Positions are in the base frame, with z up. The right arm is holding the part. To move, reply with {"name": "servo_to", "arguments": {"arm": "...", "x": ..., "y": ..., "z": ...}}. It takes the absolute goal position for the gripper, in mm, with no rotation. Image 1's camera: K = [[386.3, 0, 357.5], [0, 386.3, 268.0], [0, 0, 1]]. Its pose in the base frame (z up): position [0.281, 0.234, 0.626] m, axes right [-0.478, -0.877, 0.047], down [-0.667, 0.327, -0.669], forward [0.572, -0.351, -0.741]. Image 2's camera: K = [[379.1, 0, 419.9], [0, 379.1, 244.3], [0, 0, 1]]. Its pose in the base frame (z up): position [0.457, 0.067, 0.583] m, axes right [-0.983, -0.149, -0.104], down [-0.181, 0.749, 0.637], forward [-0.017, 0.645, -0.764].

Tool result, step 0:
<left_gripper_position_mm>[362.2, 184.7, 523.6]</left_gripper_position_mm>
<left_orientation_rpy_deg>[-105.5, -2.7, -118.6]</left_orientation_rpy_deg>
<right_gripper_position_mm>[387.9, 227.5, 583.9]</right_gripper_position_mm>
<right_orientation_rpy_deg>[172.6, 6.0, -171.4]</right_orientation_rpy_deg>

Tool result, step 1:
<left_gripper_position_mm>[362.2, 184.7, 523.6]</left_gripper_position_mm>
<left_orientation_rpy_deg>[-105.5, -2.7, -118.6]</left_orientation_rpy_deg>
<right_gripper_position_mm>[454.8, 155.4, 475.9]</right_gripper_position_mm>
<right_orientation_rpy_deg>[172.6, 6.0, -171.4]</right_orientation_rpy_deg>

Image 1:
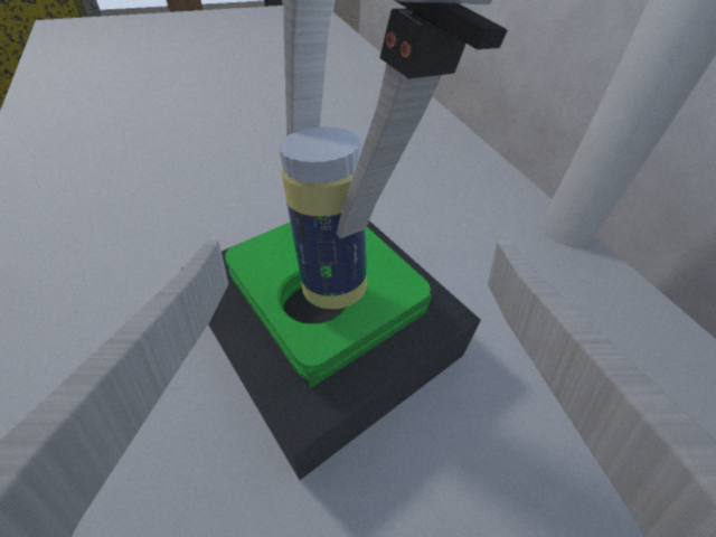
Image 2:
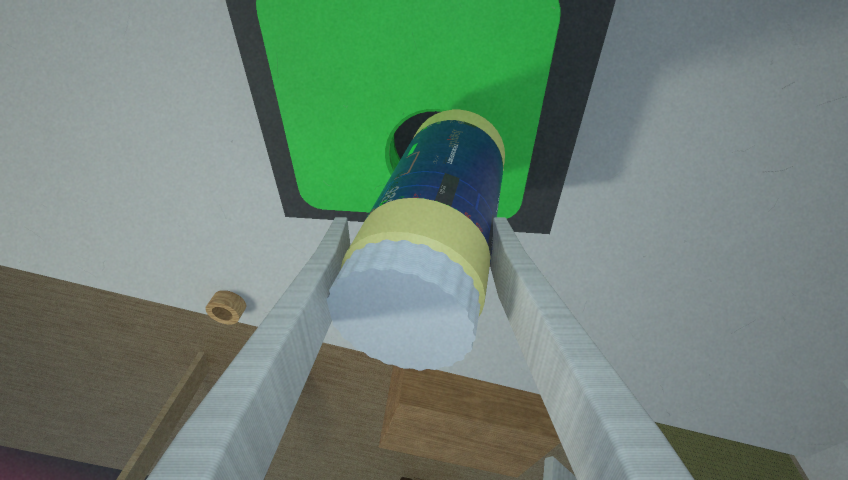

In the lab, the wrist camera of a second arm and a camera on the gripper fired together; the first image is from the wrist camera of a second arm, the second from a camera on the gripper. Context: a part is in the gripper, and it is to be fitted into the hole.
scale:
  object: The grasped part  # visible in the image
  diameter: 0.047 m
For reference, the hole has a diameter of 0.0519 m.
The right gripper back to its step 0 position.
{"name": "servo_to", "arguments": {"arm": "right", "x": 387.9, "y": 227.5, "z": 583.9}}
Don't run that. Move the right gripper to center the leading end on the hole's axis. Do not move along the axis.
{"name": "servo_to", "arguments": {"arm": "right", "x": 465.9, "y": 167.8, "z": 475.9}}
